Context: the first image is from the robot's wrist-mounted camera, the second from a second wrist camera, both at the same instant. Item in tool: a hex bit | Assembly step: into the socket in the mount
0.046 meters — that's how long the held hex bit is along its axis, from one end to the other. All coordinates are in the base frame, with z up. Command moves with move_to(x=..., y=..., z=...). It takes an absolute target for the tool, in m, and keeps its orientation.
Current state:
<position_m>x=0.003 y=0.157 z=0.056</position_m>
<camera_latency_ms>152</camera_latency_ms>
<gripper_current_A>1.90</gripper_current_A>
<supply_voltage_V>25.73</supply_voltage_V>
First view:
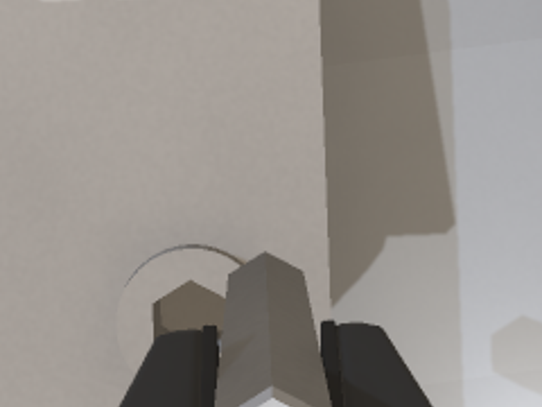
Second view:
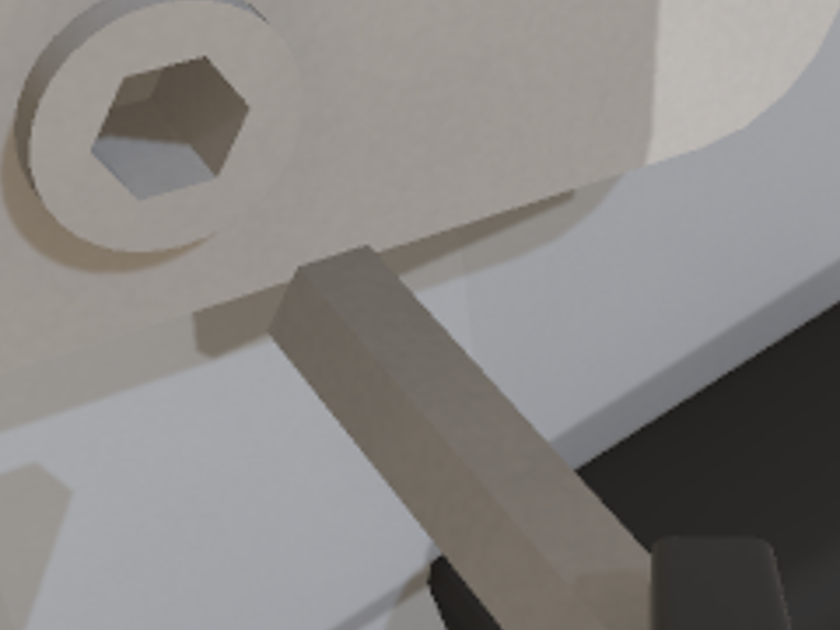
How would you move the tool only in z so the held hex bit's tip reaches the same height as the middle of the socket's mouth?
move_to(x=0.003, y=0.157, z=0.047)

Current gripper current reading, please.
1.90 A
